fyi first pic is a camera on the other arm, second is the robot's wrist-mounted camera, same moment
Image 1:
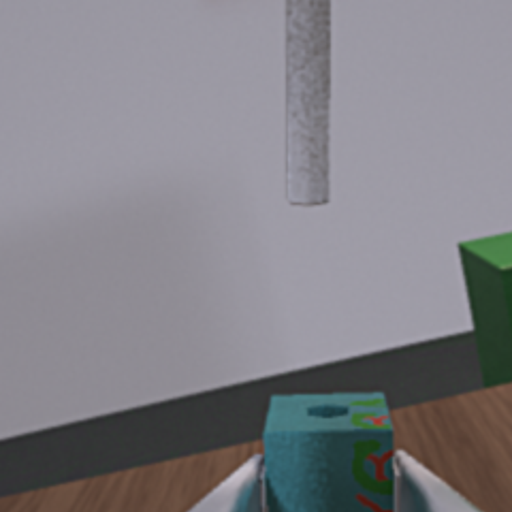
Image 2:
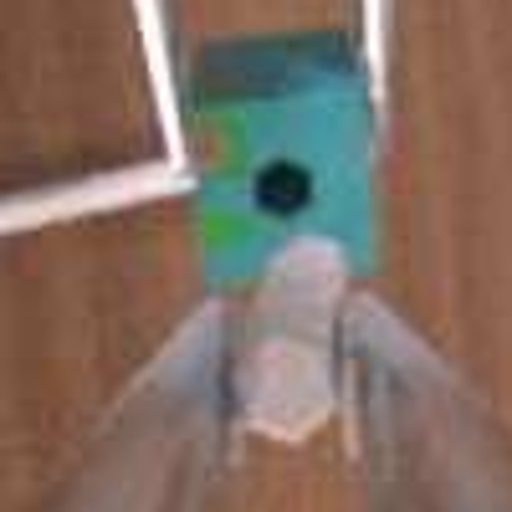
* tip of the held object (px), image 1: (308, 201)
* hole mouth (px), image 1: (327, 410)
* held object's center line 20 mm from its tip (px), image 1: (307, 85)
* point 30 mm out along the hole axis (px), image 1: (323, 243)
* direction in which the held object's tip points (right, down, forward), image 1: [0.00, 0.89, 0.45]
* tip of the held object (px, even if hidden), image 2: (310, 269)
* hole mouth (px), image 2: (283, 190)
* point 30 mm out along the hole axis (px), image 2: (286, 253)
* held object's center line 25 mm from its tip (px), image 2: (304, 295)
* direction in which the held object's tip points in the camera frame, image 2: [0.07, -0.04, 1.00]
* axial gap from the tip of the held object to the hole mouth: 37.3 mm
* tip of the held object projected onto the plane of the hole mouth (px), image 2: (303, 188)
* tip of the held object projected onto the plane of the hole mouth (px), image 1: (314, 411)

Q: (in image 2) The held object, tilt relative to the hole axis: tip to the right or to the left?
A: right

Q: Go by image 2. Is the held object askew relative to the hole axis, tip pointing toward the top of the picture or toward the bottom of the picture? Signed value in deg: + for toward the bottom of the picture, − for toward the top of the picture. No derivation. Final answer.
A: +10

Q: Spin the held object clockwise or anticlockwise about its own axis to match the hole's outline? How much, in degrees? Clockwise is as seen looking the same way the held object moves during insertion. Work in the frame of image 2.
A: 6° clockwise

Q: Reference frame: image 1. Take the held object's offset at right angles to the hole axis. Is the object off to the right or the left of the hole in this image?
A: The left

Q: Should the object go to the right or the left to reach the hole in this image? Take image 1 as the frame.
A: The right
